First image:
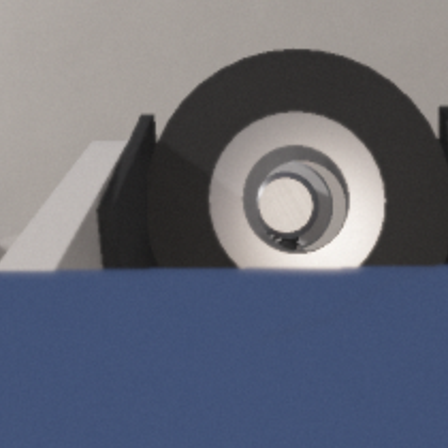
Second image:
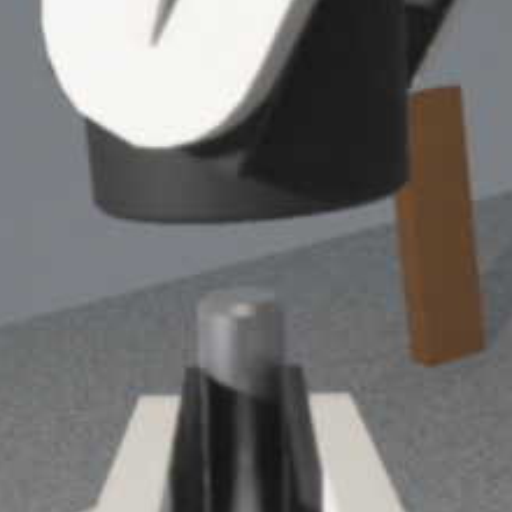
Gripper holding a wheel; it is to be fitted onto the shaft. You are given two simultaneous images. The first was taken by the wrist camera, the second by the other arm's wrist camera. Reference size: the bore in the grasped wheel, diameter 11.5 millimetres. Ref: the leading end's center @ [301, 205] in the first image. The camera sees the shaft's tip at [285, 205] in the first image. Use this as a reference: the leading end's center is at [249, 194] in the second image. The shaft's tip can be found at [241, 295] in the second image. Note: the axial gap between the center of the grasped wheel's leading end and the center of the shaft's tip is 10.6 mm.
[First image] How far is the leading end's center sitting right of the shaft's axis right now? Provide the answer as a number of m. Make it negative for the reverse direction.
0.002
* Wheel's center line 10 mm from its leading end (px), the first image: [298, 202]
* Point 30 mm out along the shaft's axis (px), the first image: [281, 205]

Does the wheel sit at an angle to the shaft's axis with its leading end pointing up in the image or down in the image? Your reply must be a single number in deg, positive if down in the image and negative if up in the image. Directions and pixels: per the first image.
2.0
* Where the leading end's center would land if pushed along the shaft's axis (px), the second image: [251, 291]

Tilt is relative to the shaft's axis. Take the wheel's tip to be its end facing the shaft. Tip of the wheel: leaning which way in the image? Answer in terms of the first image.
Right

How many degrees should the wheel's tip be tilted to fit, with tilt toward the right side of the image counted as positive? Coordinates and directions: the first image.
-1.8°
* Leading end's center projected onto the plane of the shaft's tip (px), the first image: [300, 205]

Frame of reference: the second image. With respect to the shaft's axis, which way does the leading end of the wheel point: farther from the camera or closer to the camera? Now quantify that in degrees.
0.6° farther

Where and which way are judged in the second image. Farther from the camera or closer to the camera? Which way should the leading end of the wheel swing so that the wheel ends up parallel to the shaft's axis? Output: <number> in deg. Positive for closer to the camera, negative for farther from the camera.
0.6
